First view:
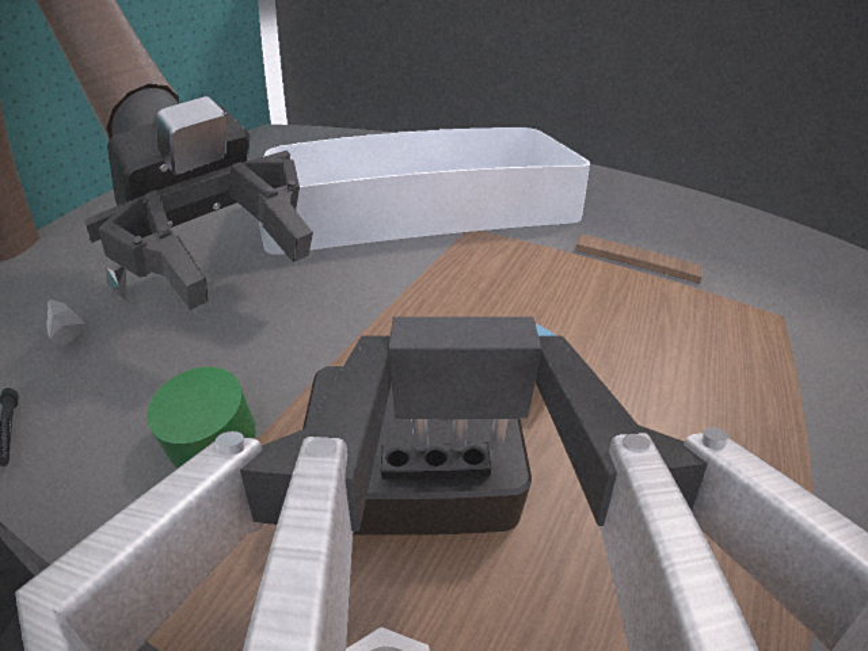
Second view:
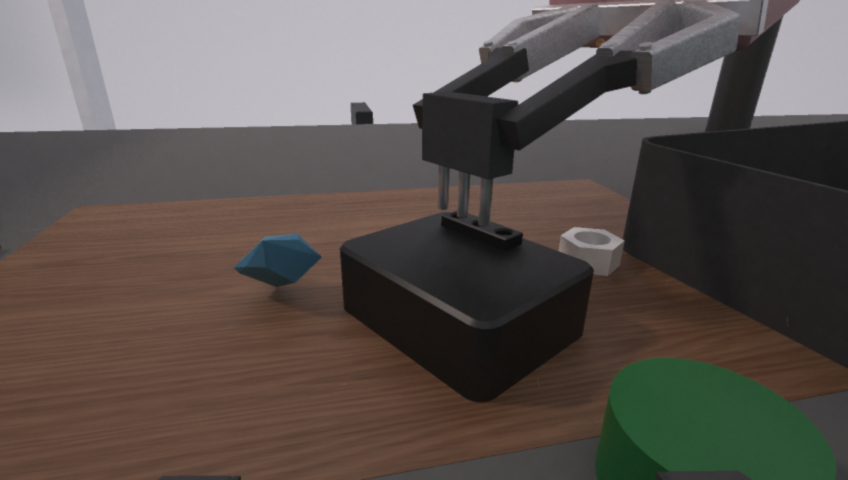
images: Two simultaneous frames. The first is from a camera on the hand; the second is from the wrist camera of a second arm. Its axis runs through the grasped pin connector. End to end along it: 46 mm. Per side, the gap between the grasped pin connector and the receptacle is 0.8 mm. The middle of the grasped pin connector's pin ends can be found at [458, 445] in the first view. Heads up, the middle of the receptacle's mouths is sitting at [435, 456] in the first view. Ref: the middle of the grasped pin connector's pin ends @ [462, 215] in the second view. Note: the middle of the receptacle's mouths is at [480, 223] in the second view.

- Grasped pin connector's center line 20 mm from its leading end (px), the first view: [461, 403]
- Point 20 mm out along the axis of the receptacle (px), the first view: [435, 415]
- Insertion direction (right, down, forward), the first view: [0.01, 0.79, 0.61]
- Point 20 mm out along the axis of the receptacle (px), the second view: [483, 174]
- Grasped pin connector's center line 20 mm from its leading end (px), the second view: [464, 167]
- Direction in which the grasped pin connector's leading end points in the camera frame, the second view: [-0.01, 0.91, 0.40]
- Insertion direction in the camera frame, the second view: [-0.01, 0.91, 0.40]
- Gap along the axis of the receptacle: 2 mm
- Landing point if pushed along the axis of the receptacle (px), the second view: [462, 219]
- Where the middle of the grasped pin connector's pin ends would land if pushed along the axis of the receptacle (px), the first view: [458, 448]

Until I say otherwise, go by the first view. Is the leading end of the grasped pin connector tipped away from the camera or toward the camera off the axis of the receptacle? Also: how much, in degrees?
0 degrees

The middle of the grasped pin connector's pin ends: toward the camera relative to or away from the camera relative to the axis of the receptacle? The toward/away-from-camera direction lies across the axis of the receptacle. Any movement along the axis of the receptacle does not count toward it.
Away

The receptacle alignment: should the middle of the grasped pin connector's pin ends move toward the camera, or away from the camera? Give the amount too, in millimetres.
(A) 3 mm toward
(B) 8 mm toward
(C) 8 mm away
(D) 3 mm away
A

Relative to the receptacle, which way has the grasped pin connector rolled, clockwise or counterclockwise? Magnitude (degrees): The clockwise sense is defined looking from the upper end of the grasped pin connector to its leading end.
Clockwise, 2 degrees
